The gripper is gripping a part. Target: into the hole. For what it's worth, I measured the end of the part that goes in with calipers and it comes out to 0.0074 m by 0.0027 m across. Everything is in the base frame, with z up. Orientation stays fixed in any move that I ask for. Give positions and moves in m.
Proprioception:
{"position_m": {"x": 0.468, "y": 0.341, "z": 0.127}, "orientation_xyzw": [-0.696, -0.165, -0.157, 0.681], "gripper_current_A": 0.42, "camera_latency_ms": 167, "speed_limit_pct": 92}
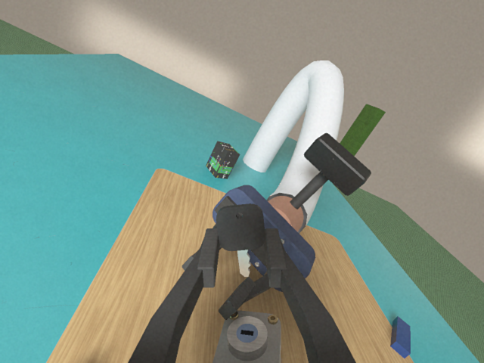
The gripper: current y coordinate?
0.341 m
